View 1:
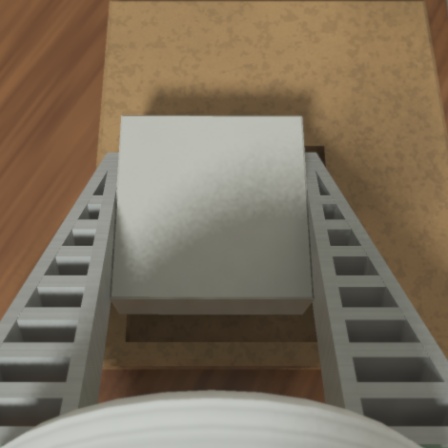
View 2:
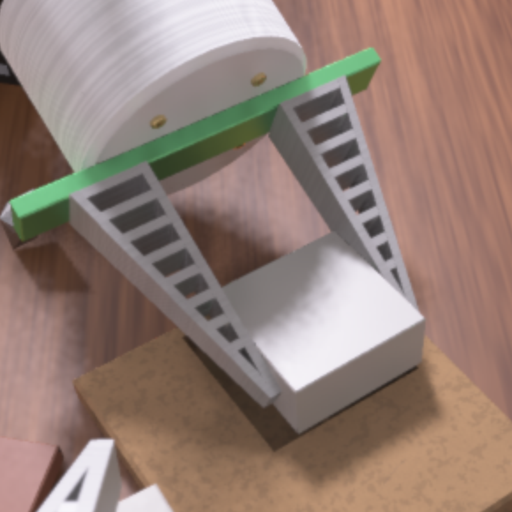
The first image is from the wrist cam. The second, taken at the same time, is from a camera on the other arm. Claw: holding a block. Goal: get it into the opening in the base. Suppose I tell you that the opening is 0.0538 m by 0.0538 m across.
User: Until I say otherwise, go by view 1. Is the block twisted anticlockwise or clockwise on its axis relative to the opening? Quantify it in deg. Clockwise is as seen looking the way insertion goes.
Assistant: 0°

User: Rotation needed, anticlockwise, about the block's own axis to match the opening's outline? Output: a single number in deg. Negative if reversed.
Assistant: 0

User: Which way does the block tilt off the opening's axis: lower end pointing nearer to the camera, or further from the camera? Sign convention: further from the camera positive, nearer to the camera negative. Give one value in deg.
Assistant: 0

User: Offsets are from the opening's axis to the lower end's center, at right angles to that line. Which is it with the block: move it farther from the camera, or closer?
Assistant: Move it closer to the camera, 3 mm.

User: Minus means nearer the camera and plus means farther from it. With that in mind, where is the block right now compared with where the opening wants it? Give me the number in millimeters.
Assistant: +3 mm

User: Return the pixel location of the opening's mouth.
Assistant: [231, 237]

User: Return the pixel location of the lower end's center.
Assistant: [211, 226]

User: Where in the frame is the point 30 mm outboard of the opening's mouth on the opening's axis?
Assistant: [234, 200]

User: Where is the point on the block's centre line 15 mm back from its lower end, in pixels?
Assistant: [211, 208]

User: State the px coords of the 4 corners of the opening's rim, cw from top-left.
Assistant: [135, 145], [324, 145], [339, 342], [125, 342]

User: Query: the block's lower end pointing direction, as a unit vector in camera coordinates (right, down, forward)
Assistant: [-0.01, 0.43, 0.91]

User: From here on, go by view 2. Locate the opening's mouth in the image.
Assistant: [298, 352]

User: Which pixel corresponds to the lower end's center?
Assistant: [317, 349]

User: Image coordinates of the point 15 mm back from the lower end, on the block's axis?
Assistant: [316, 318]

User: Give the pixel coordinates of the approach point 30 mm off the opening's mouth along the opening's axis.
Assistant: [295, 286]

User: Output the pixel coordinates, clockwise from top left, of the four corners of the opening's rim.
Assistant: [181, 337], [319, 266], [418, 368], [274, 452]

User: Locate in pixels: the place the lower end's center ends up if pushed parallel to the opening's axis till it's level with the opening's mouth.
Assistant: [318, 350]

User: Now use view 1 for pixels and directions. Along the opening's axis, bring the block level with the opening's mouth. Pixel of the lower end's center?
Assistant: [211, 226]
